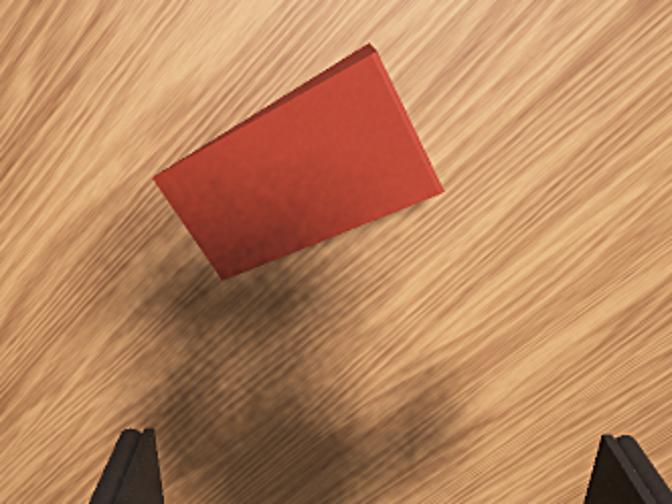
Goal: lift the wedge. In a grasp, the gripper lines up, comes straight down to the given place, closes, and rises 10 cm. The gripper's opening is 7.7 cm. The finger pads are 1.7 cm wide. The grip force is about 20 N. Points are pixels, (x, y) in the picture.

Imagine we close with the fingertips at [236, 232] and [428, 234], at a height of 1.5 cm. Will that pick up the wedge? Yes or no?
No
